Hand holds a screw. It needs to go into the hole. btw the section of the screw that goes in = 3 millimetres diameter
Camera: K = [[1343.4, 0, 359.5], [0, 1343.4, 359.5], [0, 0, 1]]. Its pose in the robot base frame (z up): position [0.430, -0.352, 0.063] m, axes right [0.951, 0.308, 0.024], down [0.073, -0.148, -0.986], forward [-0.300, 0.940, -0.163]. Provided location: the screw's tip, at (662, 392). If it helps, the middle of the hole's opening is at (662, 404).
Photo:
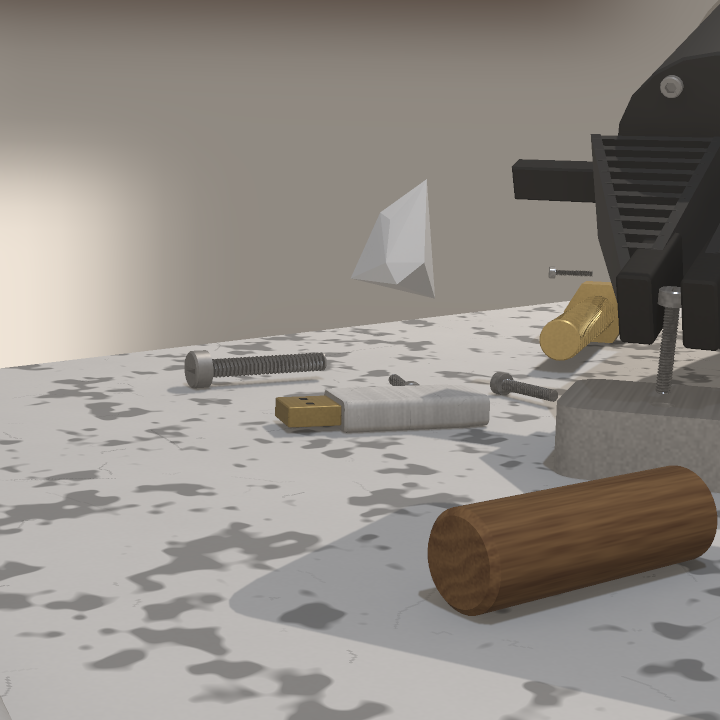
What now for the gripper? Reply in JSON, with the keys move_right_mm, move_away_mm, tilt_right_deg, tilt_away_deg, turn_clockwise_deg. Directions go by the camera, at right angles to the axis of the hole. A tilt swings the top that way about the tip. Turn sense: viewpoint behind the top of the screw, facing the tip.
{"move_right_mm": 0.0, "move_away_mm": 0.7, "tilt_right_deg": -3, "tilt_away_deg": 6, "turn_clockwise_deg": 0}
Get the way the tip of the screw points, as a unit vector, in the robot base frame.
[-0.06, 0.10, -0.99]
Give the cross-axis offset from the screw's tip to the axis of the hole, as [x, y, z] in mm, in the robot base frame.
[0.0, 0.7, 0.0]
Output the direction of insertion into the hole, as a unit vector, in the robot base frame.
[0.00, 0.00, -1.00]
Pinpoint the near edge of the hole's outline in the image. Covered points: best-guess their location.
(661, 407)
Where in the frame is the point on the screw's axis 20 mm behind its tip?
(674, 291)
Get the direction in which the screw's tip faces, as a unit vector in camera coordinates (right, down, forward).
[-0.05, 0.96, 0.27]
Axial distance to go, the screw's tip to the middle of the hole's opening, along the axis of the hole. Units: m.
0.0027 m
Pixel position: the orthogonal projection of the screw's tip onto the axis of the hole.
(662, 391)
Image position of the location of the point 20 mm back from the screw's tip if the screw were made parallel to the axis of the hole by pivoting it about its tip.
(669, 289)
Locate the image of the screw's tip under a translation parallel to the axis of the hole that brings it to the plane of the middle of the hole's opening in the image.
(662, 405)
